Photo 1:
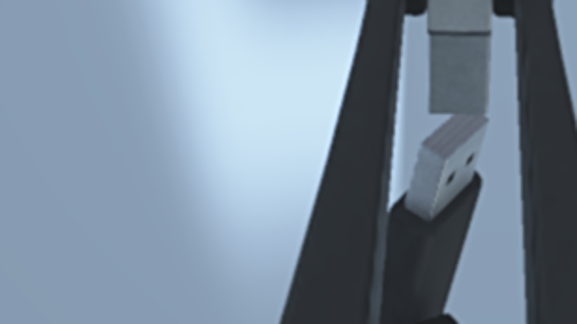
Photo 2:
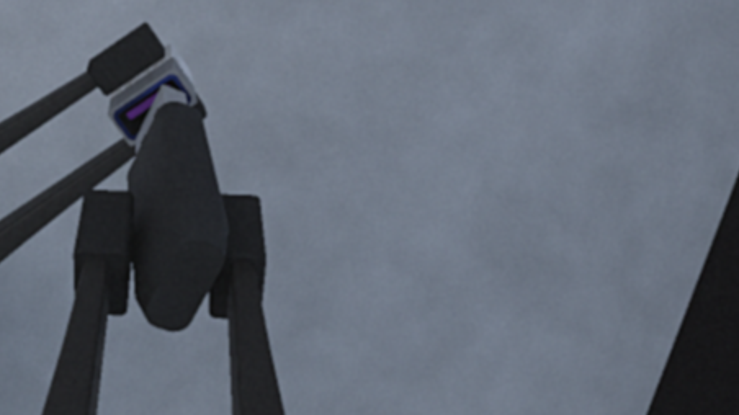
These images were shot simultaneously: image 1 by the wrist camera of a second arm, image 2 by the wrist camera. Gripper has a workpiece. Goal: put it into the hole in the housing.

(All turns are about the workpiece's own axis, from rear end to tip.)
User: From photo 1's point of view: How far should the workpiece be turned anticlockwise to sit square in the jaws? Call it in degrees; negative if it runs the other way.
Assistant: -23

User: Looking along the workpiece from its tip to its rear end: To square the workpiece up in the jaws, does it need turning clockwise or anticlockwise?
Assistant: Clockwise

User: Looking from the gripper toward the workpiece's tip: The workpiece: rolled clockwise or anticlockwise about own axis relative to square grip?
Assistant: Clockwise

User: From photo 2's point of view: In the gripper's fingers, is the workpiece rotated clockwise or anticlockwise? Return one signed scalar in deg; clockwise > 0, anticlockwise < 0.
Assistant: +23

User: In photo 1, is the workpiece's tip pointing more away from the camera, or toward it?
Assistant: Toward
